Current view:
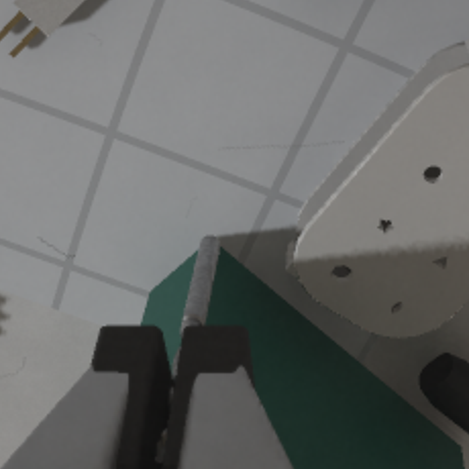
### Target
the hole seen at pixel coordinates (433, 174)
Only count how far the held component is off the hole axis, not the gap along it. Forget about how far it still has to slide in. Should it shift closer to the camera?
No
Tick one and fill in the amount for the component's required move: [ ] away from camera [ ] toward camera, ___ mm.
Away from camera, 7.2 mm
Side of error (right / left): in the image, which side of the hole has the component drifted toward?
Left
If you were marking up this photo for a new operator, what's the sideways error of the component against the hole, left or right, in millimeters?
Left, 43.5 mm
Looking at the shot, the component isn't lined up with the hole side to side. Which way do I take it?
Right
